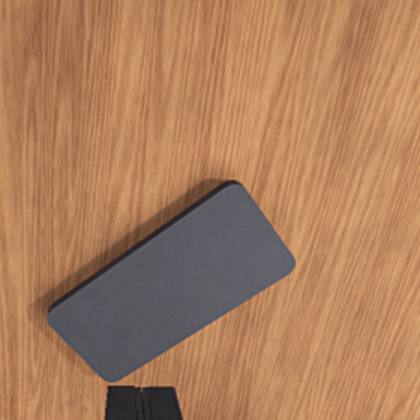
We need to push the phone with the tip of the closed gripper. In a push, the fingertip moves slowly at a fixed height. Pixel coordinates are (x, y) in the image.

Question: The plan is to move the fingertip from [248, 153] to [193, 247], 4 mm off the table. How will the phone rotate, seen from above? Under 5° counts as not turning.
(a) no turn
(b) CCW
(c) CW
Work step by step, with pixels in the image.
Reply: In the image, it goes mostly down.
The center of mass is at [167, 289].
The push's line passes through the center of mass.
Pushing down, through the center of mass, slides it with almost no turn.
Answer: a
